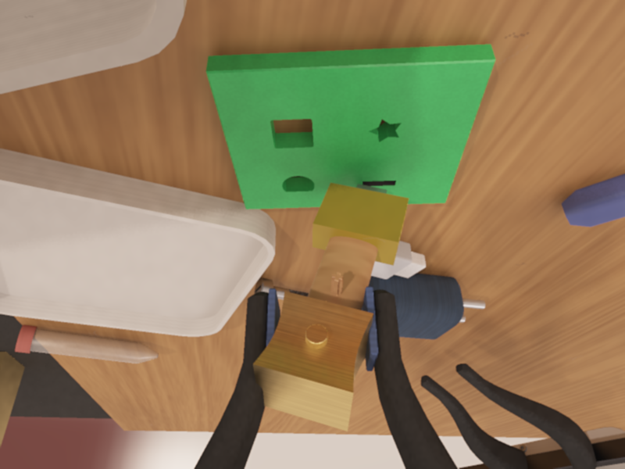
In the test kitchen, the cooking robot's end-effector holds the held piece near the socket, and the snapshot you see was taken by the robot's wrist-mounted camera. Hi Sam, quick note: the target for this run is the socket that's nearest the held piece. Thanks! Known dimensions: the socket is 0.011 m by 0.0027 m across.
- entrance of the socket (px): (379, 183)
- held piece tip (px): (372, 188)
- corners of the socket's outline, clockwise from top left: (362, 181), (396, 180), (395, 185), (362, 186)
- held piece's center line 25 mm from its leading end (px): (354, 240)
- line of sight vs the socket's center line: 53°
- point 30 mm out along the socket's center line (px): (387, 263)
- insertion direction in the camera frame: [-0.01, -0.86, 0.52]
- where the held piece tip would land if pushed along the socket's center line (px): (371, 184)
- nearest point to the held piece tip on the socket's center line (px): (379, 187)
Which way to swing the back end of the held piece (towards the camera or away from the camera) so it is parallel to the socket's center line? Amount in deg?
16° away
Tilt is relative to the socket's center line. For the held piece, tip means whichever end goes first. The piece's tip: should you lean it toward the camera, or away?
toward
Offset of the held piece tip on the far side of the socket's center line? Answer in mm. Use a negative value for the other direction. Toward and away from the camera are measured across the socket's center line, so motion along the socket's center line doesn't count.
+0.1
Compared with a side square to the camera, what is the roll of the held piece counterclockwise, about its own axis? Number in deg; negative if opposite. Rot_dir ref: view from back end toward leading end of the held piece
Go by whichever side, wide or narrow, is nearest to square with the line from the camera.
+8
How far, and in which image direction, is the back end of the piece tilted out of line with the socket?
15° to the left
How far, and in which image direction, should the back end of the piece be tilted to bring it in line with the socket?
15° to the right
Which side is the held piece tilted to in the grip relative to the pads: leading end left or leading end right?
right
